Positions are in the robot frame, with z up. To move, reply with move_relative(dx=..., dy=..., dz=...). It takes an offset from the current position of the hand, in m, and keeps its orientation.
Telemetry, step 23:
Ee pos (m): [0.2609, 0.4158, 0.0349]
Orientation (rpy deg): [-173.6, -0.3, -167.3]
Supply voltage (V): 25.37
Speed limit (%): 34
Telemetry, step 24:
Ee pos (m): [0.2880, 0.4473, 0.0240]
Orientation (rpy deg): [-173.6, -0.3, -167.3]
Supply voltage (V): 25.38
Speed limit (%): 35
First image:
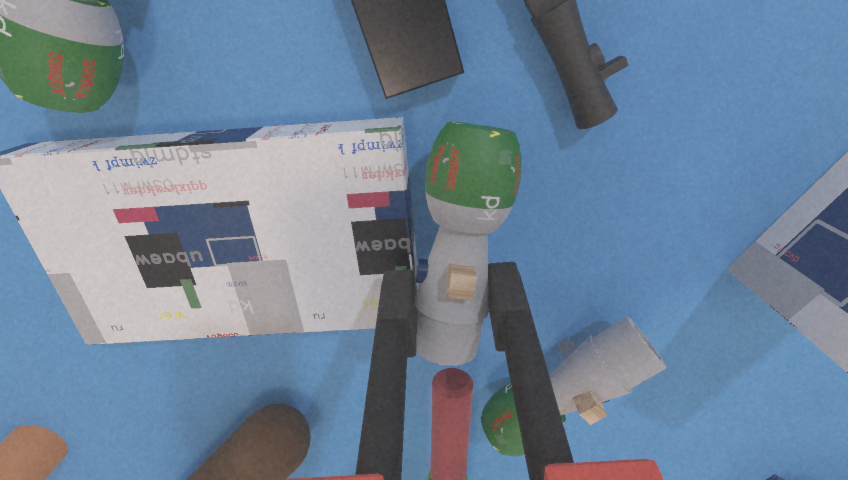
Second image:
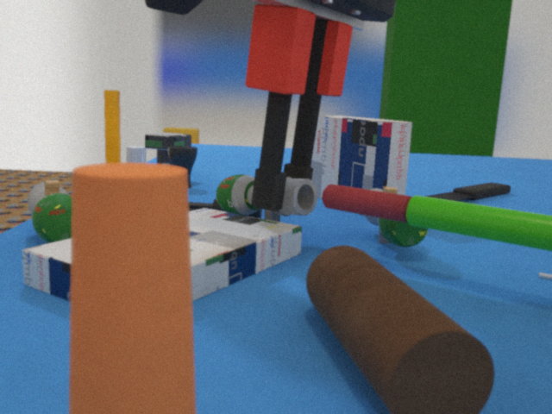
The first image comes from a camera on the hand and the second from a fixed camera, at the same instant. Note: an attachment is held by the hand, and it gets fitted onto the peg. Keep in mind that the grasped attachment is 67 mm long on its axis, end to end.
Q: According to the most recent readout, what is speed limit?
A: 35%

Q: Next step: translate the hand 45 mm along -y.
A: move_relative(dx=0.0000, dy=-0.0450, dz=0.0000)

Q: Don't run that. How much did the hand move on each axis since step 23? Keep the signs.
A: [0.0271, 0.0315, -0.0109]

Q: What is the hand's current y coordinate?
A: 0.4473
